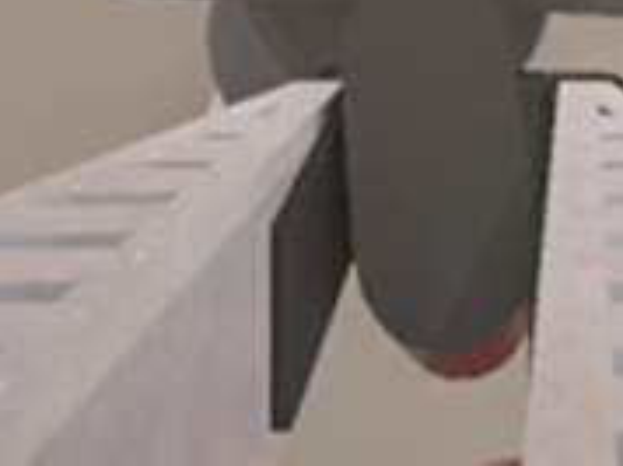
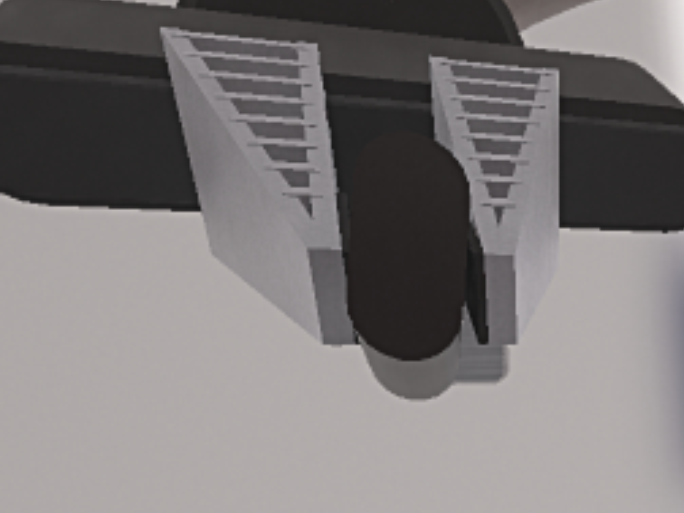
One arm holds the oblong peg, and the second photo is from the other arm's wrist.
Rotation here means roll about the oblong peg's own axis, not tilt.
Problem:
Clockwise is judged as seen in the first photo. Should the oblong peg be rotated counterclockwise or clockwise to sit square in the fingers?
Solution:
Clockwise
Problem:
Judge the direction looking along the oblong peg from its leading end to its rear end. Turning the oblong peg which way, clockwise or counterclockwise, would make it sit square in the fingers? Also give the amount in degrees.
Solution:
Counterclockwise, 11°
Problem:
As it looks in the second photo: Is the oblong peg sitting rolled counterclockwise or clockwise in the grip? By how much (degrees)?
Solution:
Clockwise, 11°
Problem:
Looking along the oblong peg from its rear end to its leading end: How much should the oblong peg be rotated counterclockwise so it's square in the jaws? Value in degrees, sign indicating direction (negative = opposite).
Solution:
-11
